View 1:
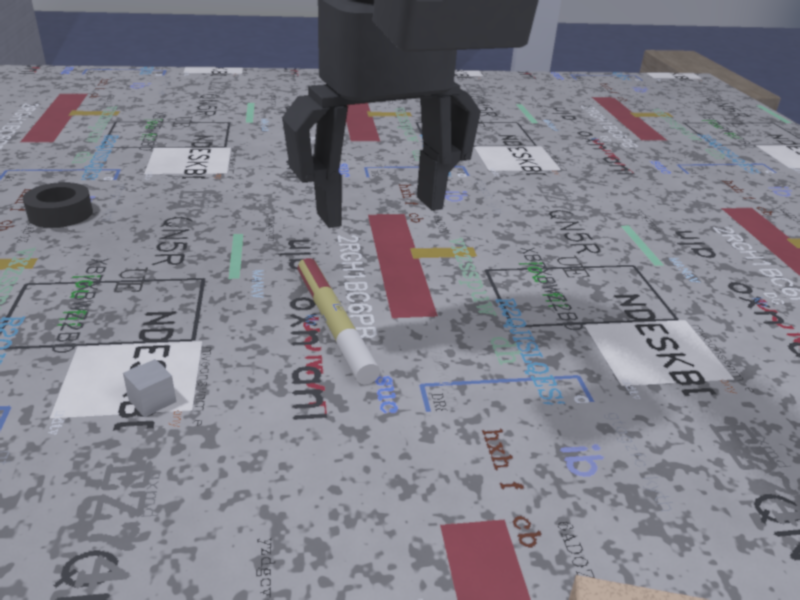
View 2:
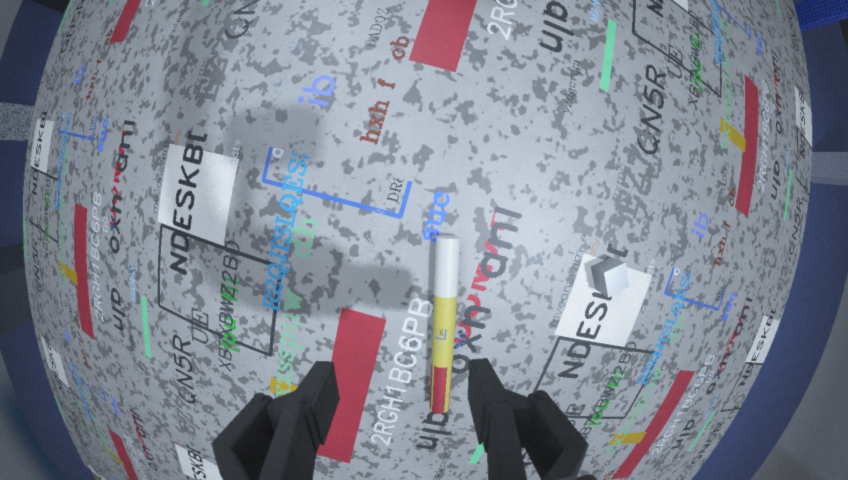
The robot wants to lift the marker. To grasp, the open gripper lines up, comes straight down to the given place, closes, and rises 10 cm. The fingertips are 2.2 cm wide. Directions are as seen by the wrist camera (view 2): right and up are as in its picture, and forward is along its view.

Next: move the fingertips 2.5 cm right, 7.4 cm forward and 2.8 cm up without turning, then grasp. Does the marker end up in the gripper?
No

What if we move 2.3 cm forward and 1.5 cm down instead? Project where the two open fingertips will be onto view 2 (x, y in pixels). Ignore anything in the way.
[349, 386] and [461, 384]

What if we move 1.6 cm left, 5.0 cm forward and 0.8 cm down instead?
[334, 357] and [431, 357]
